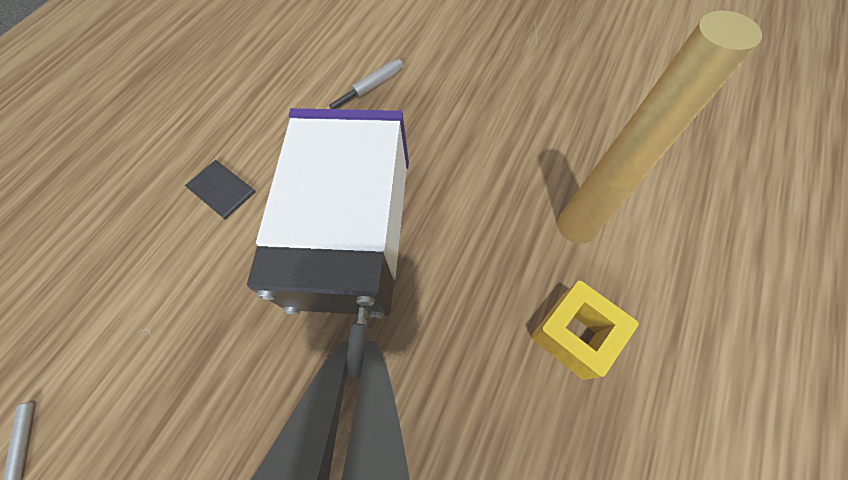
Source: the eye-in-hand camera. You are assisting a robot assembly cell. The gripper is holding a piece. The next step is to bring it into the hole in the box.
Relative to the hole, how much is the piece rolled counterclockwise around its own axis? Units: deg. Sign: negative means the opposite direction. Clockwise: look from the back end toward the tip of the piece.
0
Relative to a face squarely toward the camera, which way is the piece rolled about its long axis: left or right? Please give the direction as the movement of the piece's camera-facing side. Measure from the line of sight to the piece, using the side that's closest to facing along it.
Left
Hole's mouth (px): (364, 306)
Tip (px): (363, 309)
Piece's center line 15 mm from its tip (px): (358, 347)
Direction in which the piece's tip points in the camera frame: [0.07, -0.91, 0.40]
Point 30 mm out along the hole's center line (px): (353, 385)
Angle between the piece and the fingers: 32 degrees
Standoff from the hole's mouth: 1.3 mm
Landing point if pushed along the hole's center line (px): (364, 306)
